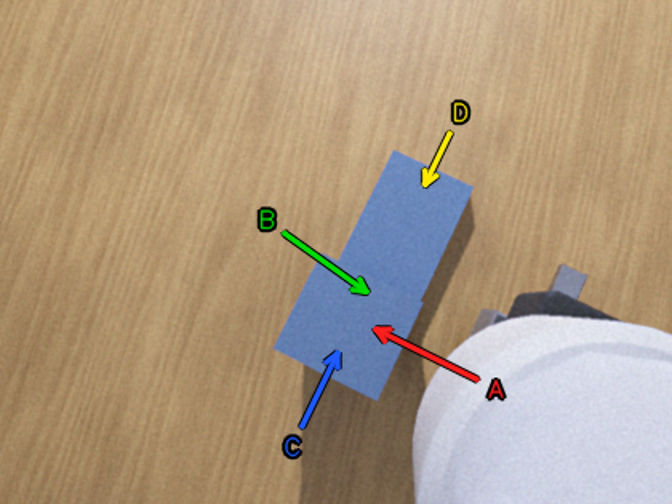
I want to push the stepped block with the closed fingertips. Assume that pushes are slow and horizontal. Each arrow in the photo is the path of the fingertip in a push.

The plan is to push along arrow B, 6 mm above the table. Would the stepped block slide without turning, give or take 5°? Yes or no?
Yes
